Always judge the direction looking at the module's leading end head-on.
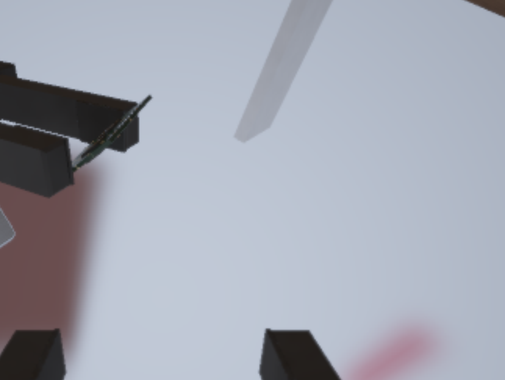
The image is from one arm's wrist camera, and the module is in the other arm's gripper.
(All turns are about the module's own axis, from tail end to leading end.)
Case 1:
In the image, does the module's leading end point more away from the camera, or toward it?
toward

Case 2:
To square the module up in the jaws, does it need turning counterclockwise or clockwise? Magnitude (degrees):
clockwise, 11.2 degrees
